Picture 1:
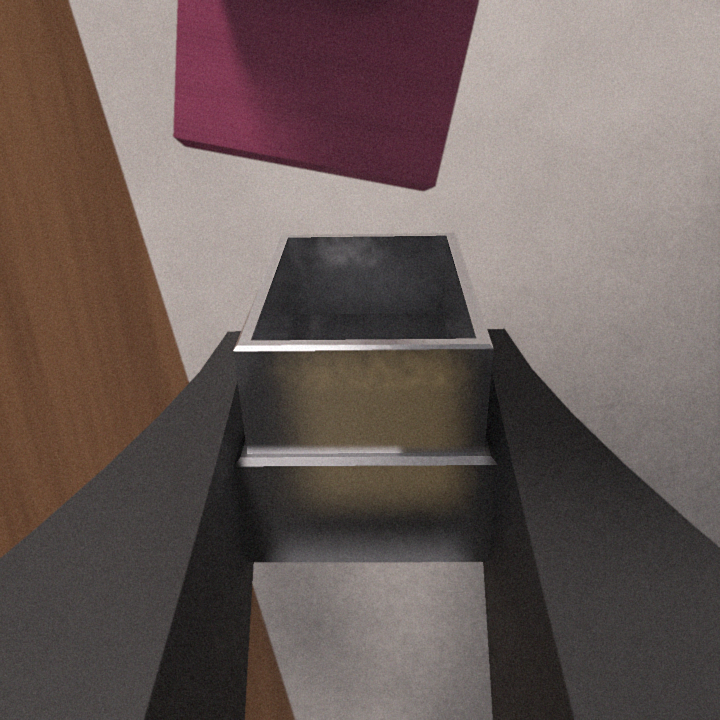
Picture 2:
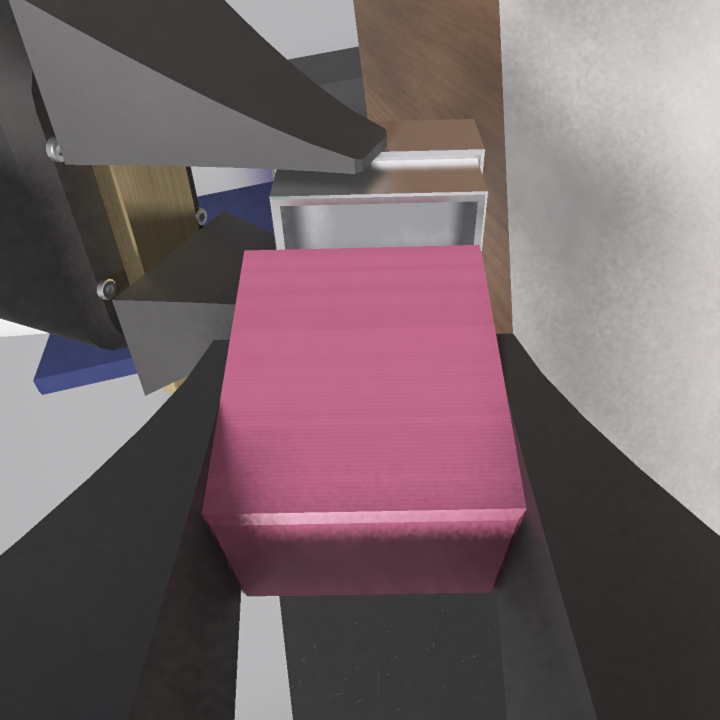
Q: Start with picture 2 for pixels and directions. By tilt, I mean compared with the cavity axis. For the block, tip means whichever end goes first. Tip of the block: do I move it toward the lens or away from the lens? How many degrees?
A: Away from the lens, 11°
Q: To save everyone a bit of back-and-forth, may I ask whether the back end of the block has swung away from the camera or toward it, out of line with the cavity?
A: Away
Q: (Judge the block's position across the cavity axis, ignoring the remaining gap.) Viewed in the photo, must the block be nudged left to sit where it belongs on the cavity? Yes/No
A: No
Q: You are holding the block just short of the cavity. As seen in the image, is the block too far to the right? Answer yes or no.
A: No
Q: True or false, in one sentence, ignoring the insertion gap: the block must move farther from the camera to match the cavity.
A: True, it must move farther from the camera.
